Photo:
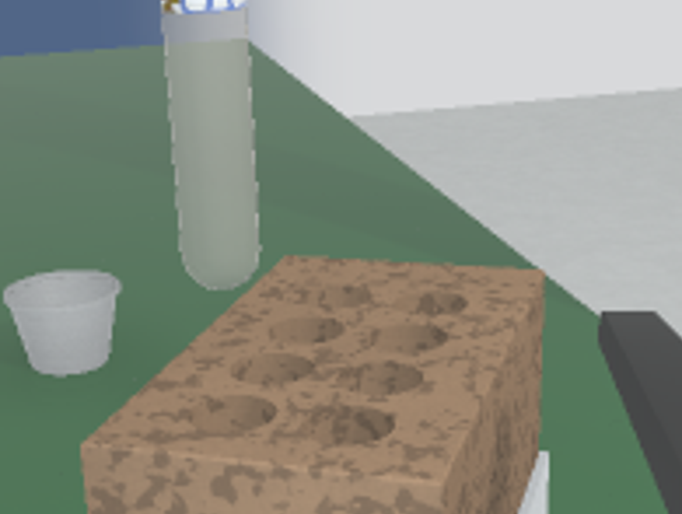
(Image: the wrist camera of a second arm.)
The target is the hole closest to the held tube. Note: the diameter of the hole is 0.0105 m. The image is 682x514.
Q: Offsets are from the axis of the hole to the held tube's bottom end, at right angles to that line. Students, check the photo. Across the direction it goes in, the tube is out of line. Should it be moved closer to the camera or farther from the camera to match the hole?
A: Closer
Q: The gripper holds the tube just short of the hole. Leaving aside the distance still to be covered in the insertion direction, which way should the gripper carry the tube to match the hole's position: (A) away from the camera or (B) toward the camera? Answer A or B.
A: B
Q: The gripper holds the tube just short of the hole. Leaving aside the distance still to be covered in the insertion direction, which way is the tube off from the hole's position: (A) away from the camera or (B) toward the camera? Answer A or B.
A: A
